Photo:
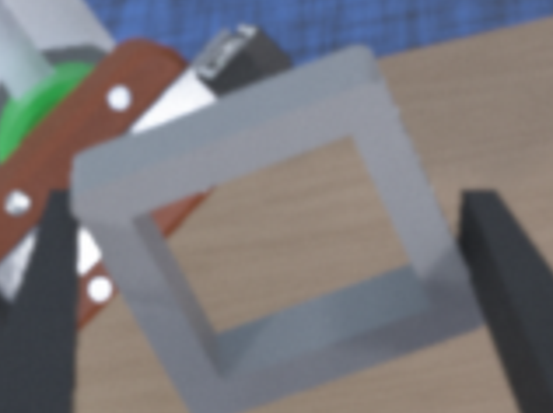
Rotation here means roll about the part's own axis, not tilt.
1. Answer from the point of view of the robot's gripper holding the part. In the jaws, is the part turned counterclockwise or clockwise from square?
Counterclockwise

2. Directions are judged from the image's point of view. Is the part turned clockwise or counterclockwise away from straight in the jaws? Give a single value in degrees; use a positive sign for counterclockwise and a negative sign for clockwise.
25

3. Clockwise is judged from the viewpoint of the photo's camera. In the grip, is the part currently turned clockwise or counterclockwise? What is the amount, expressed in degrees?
25° counterclockwise

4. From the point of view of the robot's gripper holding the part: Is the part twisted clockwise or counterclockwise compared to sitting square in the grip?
Counterclockwise
